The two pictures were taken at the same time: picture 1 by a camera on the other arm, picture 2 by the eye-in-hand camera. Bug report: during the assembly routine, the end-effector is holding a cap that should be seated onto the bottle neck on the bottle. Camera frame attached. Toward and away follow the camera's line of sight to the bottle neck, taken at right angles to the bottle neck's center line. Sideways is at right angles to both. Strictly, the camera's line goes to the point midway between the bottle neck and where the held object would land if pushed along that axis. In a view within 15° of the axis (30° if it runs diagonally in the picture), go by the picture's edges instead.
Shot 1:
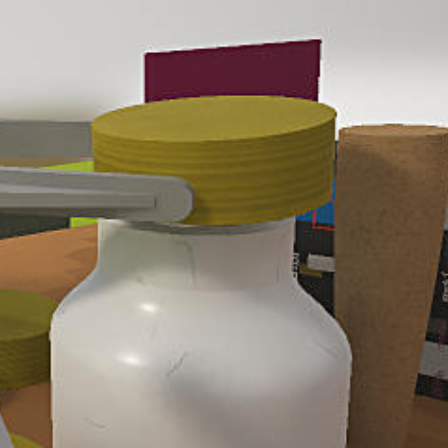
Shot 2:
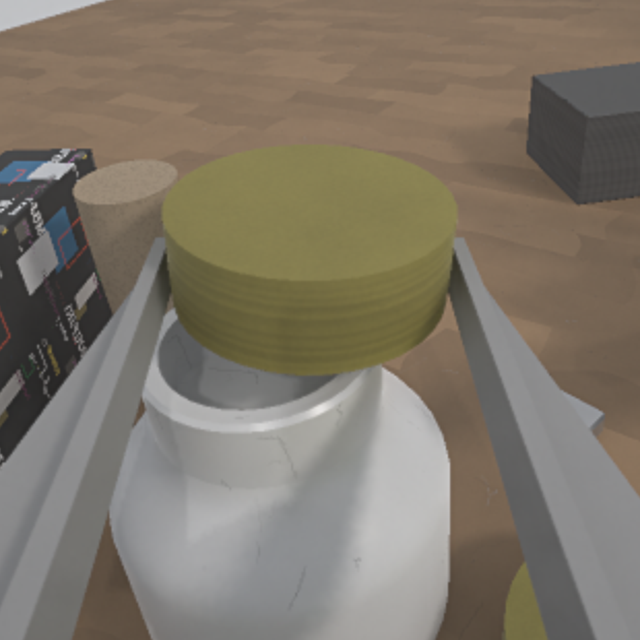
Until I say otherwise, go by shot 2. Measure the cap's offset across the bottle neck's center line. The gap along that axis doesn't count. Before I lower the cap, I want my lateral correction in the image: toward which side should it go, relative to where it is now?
The left.

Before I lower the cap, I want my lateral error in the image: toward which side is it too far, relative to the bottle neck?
The right.

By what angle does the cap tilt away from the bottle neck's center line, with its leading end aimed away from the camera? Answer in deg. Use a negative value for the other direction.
1

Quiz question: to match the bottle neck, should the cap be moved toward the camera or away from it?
Toward it

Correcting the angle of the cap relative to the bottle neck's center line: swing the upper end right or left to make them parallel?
left
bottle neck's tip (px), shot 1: x=191, y=208
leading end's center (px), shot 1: x=205, y=190
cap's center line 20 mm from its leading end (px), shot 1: x=205, y=117
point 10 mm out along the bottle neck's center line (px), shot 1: x=192, y=174
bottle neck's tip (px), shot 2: x=257, y=339
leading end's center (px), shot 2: x=309, y=286
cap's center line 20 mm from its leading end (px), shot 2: x=309, y=202
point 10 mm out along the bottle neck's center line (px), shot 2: x=251, y=300
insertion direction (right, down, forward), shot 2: [0.09, 0.84, 0.53]
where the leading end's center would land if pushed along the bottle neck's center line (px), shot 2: x=313, y=317
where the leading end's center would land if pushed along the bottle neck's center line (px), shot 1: x=205, y=219

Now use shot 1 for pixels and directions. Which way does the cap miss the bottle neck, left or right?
right

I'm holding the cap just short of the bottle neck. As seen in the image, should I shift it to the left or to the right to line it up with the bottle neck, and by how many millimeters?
To the left, 3.6 mm

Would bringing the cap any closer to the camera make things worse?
Yes

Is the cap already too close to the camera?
Yes
